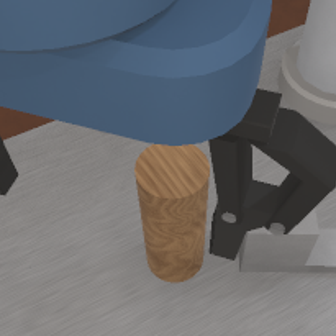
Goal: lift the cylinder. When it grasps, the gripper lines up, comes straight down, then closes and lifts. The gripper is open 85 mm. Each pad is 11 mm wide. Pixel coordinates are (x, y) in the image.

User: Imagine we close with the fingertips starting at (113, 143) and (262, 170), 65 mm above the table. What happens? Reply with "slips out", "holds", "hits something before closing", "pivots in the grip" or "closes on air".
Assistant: closes on air
